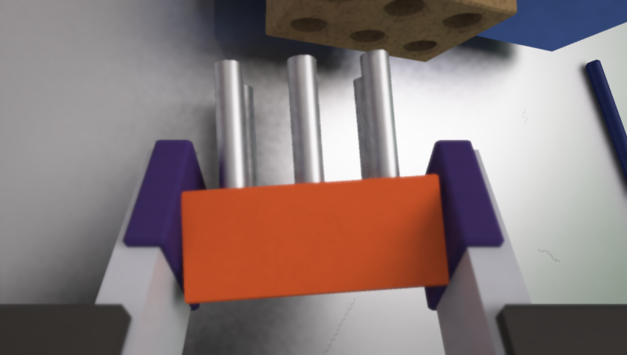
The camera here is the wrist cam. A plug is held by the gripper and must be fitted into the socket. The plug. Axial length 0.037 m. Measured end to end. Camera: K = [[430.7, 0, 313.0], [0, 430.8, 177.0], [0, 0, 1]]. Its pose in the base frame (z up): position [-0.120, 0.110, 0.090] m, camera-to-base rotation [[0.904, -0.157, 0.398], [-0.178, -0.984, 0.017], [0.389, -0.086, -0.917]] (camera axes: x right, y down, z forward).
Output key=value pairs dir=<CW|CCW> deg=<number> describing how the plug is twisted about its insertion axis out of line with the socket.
dir=CCW deg=22.9
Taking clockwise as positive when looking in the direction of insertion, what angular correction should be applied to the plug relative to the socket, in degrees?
22.9°
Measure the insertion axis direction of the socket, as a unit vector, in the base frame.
[0.19, 0.98, 0.00]
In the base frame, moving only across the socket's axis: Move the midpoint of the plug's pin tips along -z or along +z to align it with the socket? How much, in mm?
+z, 6.9 mm
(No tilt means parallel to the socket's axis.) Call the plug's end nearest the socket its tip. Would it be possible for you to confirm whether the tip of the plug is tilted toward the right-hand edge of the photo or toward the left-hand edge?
It is tilted toward the left-hand edge.
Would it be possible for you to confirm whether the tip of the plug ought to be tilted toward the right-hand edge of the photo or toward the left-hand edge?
It ought to be tilted toward the right-hand edge.
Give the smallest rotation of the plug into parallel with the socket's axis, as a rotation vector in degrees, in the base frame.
[2, 0, -3]
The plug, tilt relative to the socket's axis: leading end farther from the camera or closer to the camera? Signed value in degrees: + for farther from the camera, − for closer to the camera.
+0.7
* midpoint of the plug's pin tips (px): (302, 73)
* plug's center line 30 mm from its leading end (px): (314, 243)
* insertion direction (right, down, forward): [0.00, -1.00, 0.09]
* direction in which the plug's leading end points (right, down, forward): [-0.07, -0.99, 0.11]
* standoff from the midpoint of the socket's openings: 8.1 mm
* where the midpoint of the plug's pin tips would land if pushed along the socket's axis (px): (302, 29)
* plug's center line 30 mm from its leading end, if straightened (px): (301, 244)
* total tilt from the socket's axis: 4.1°
